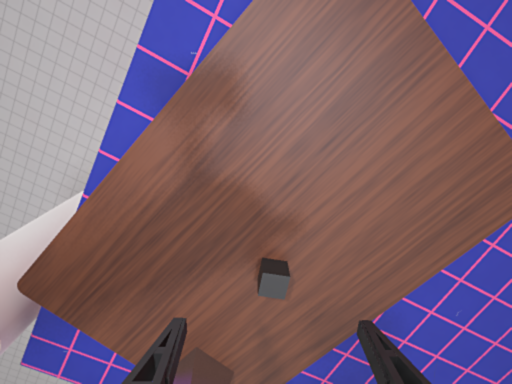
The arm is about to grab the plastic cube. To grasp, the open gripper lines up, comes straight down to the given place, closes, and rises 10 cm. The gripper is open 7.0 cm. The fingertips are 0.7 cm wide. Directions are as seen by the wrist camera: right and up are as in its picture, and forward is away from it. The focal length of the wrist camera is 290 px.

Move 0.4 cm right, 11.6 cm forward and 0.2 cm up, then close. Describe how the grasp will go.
The fingers miss it, and close on air.
